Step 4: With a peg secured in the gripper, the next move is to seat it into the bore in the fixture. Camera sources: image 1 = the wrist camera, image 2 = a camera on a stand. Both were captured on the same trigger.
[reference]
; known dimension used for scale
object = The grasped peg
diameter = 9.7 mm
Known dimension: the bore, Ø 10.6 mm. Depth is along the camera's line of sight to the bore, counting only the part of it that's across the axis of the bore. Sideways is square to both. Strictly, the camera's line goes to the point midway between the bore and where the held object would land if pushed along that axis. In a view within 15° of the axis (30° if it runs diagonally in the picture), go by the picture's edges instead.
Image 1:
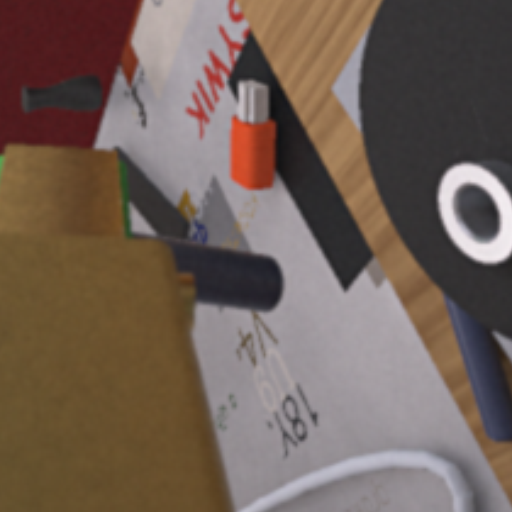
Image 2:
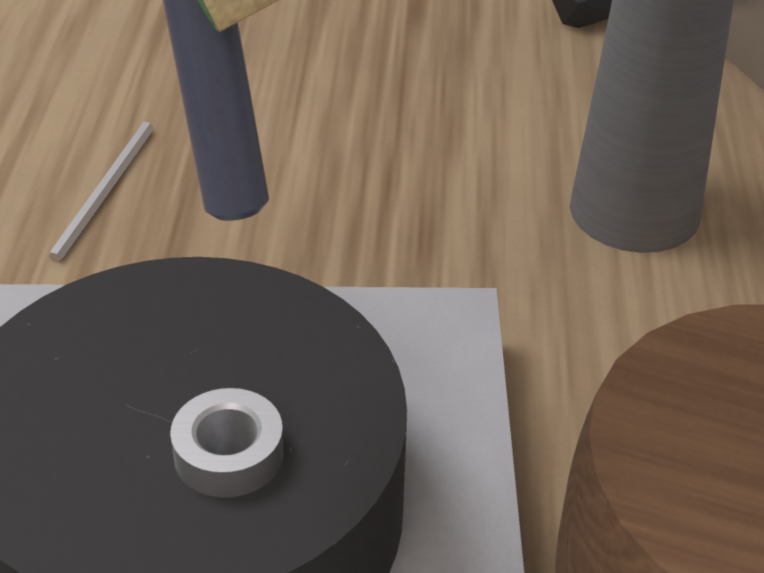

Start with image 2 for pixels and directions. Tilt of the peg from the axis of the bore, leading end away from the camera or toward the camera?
toward
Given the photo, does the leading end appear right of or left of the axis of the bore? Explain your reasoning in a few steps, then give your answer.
Leading end at (238, 211), bore at (226, 428)
Gap along the axis ≈ 49.8 mm
Pushed straight in, it lands at (254, 435)
Its miss has a component of 27.7 px right
Scale that way ≈ 5.83 px/mm
Offset = 27.7 / 5.83 = 4.8 mm
=> right
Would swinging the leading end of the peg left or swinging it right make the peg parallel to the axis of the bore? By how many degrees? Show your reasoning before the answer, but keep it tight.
Leading end at (238, 211)
30 mm back along its center line: (200, 10)
If it were straight, that would be at (225, 36)
The difference has a component of 22.1 px left
At about 7.43 px/mm, that's 22.1 / 7.43 = 3.0 mm
Its tail end leans asin(3.0 / 30) = 6° that way, so its leading end points right
=> left, 6°
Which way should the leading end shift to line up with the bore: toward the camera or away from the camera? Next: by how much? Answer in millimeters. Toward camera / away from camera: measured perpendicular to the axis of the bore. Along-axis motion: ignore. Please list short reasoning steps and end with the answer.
Image 2: leading end at (238, 211), bore at (226, 428)
Image 1: leading end at (270, 284), bore at (476, 212)
Let g be the gap along the axis, d the offset away from image 2's camera, and s the offset to the right in image 2
s ≈ 4.7 mm
In image 2 it looks 31.5 mm out along the axis: 0.67 g + 0.75 d - 0.01 s = 31.5
In image 1 it looks 35.8 mm out along the axis: 0.73 g - 0.58 d - 0.37 s = 35.8
Solving: g = 49.6 mm, d = -2.3 mm
=> away, 2.3 mm
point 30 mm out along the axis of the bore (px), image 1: (352, 236)
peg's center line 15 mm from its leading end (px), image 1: (202, 273)
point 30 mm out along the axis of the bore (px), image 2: (214, 302)
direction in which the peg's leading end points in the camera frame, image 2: [0.13, 0.91, 0.40]
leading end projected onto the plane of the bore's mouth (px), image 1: (487, 239)
